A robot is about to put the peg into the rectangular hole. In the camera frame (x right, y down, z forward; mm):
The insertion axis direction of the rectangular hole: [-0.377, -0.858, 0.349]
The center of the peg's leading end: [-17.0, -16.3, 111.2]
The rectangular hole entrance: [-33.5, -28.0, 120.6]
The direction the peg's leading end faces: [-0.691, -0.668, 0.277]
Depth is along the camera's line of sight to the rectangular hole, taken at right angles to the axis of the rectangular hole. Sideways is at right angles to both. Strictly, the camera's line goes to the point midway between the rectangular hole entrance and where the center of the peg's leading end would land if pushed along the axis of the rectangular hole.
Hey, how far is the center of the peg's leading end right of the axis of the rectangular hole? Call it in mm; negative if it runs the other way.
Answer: 9.9

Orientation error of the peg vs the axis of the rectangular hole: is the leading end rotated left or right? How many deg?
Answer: Left, 22 degrees

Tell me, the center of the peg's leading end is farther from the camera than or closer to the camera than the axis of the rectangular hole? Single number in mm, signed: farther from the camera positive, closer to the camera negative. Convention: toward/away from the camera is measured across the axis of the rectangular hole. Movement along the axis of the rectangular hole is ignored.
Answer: -4.2
